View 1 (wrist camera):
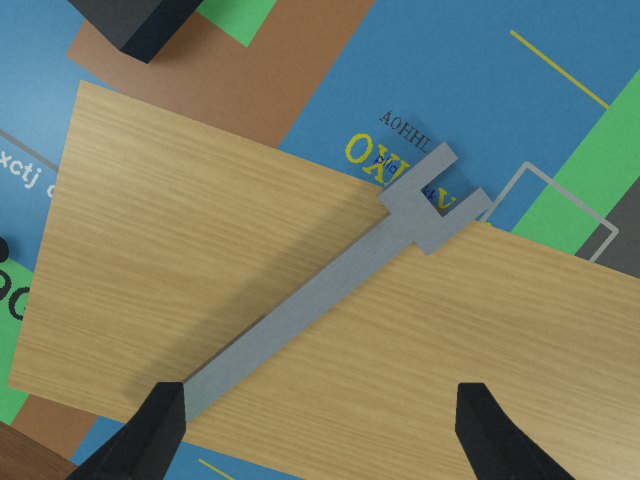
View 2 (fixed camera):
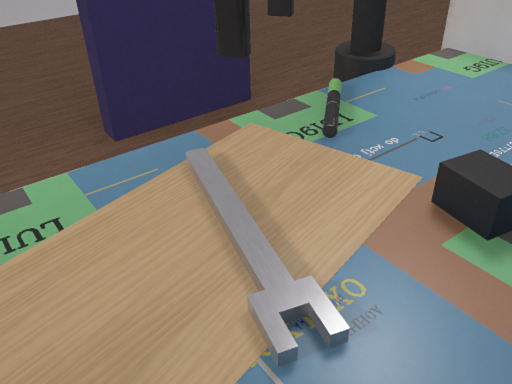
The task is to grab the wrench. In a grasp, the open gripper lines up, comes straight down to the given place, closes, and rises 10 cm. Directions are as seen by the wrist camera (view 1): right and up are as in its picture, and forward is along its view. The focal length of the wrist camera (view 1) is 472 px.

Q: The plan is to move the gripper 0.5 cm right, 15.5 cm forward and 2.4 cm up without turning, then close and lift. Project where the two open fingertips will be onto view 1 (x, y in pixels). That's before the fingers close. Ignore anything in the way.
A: (265, 279) and (391, 279)

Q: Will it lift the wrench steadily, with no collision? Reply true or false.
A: false

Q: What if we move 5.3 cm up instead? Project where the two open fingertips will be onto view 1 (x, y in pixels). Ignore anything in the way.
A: (185, 222) and (455, 222)

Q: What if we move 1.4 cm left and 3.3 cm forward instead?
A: (171, 375) and (389, 375)

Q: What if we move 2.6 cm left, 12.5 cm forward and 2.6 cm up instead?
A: (202, 280) and (343, 280)

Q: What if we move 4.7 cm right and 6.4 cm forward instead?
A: (339, 353) and (524, 354)

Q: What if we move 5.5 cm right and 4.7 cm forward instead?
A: (361, 364) and (563, 364)

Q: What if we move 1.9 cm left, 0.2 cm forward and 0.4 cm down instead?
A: (121, 418) and (387, 419)
